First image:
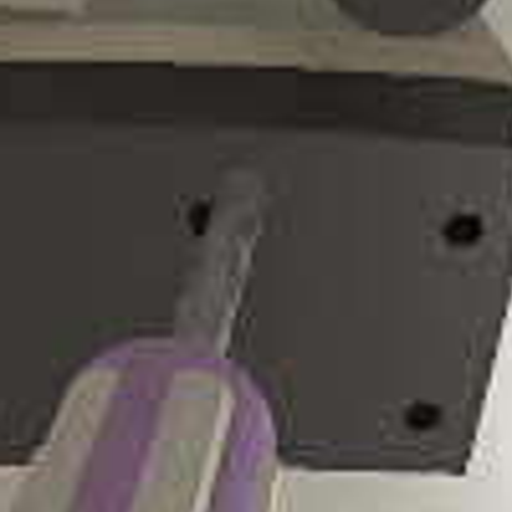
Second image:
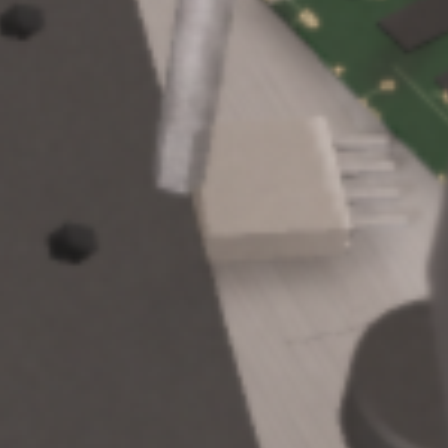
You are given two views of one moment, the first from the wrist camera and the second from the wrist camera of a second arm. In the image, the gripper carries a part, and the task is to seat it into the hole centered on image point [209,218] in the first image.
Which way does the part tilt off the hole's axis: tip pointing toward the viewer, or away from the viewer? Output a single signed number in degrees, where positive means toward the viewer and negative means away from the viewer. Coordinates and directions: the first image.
-14.1
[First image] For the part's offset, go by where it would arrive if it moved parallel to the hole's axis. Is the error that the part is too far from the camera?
No
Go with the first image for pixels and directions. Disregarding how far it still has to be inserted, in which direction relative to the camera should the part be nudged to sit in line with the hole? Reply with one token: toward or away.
away
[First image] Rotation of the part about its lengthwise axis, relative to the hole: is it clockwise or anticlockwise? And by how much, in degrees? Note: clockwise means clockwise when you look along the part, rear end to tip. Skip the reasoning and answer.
0.0 deg
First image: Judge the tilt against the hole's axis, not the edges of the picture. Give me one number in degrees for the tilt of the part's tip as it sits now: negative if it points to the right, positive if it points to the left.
-9.4°
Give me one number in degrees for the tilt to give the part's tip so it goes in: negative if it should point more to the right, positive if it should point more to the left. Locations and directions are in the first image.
+9.4°
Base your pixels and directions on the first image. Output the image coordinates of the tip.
[245, 188]
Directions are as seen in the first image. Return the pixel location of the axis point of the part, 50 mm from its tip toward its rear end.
[199, 332]
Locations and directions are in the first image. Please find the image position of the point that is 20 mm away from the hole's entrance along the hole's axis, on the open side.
[219, 294]
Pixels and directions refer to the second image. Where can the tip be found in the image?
[178, 180]
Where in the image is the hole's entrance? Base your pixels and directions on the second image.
[72, 243]
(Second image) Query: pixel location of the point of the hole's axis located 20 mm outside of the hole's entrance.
[60, 142]
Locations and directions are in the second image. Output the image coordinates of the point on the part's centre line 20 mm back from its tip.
[199, 43]
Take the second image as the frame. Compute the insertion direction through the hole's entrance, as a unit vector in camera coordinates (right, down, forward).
[0.11, 0.58, 0.81]
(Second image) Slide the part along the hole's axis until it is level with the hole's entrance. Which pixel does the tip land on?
[181, 242]
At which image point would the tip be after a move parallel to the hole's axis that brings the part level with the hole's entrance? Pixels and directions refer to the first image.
[236, 143]
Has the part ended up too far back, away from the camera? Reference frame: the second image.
No
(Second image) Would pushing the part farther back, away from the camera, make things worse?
No
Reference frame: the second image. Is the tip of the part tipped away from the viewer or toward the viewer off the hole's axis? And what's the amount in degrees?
toward, 13.6 deg
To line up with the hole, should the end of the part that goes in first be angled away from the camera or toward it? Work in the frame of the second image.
away
